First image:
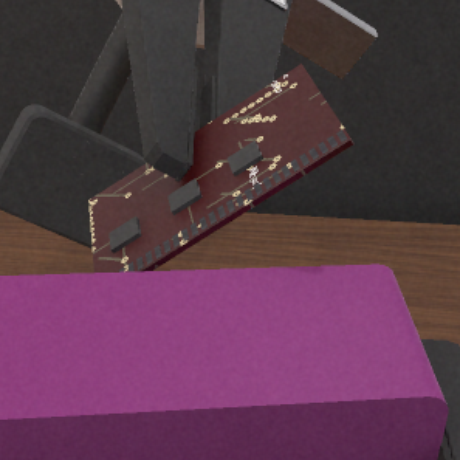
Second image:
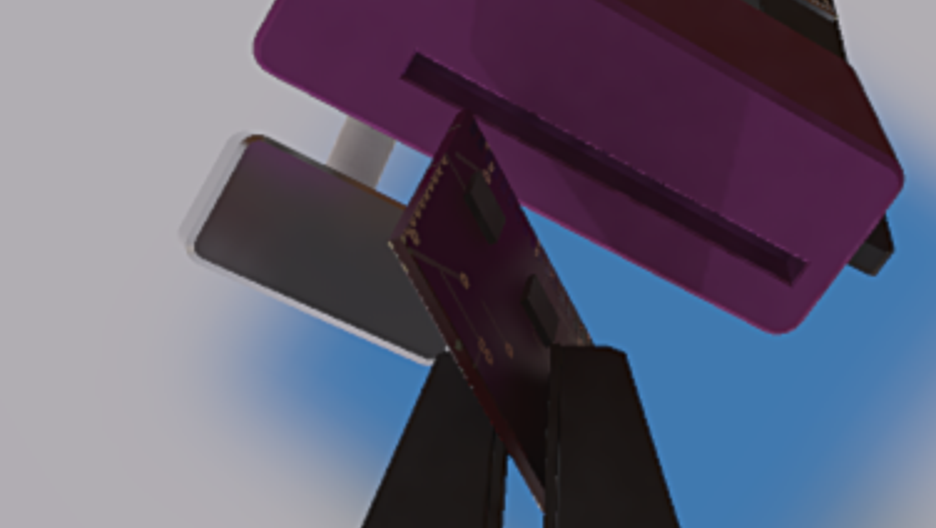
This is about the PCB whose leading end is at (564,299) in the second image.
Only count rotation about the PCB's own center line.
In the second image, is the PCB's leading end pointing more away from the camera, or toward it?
Away
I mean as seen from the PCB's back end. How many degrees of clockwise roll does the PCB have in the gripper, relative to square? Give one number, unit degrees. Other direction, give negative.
-26
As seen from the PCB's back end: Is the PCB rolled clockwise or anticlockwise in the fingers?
Anticlockwise
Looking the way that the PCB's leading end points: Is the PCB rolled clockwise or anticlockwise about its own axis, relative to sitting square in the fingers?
Anticlockwise
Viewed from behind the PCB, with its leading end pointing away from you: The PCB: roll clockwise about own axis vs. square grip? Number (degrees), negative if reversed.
-26
